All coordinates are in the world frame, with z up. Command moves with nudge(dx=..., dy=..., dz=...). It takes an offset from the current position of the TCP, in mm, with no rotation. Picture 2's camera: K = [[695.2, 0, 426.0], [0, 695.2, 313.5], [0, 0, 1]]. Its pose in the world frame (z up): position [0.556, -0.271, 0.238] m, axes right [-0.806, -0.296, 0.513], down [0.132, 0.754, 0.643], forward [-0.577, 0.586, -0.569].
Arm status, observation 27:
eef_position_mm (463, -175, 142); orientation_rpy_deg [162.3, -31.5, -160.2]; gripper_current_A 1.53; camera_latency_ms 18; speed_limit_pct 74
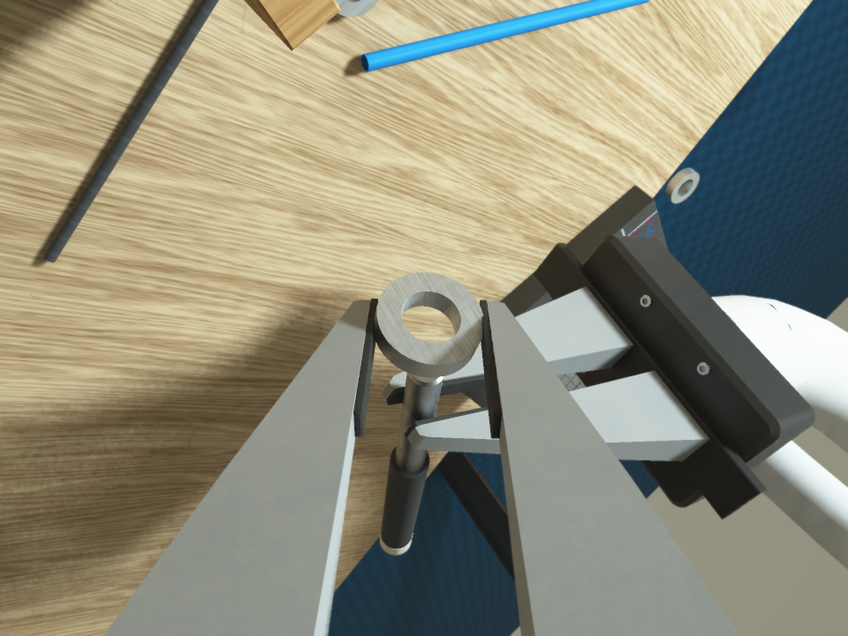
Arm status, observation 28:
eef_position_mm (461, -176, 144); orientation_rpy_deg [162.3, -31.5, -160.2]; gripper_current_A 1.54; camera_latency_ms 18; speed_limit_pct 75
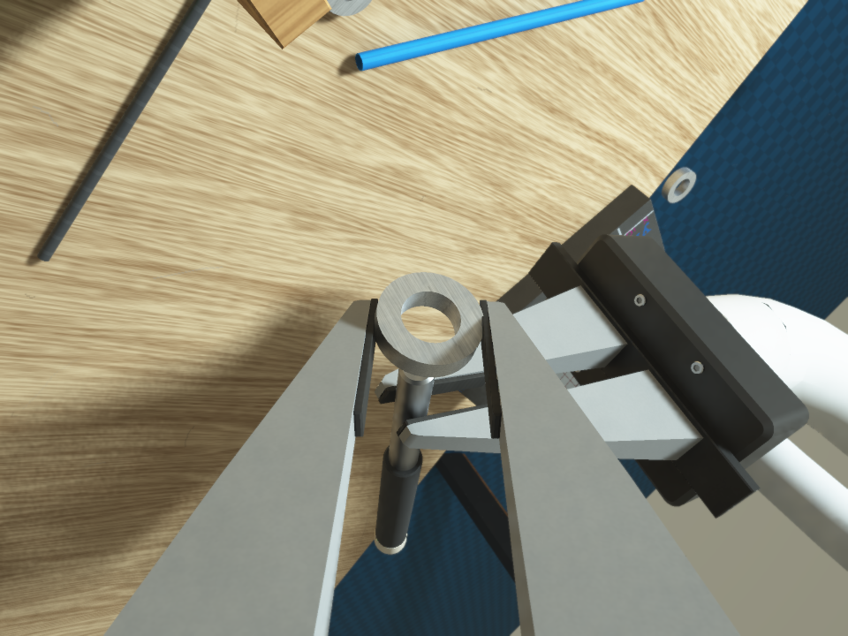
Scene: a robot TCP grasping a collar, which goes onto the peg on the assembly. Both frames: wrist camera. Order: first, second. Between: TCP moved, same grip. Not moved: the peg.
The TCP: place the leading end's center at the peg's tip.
nudge(dx=-10, dy=21, dz=-7)
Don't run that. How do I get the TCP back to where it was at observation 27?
nudge(dx=2, dy=1, dz=-2)
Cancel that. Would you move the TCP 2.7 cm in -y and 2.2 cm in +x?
nudge(dx=22, dy=-27, dz=0)
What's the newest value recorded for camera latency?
18 ms
